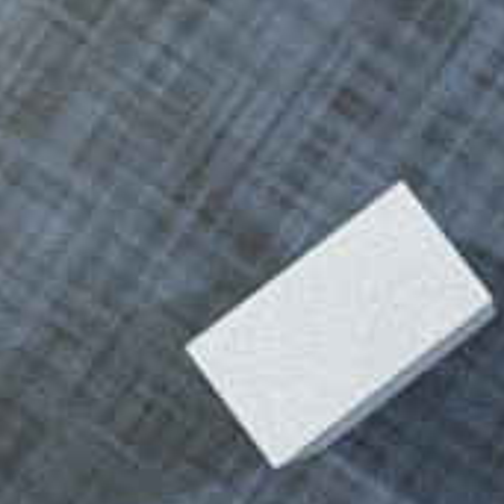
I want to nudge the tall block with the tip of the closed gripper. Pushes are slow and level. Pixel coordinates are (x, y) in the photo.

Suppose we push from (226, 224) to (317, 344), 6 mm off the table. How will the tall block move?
It slides, and turns counterclockwise by about 35° (seen from above).
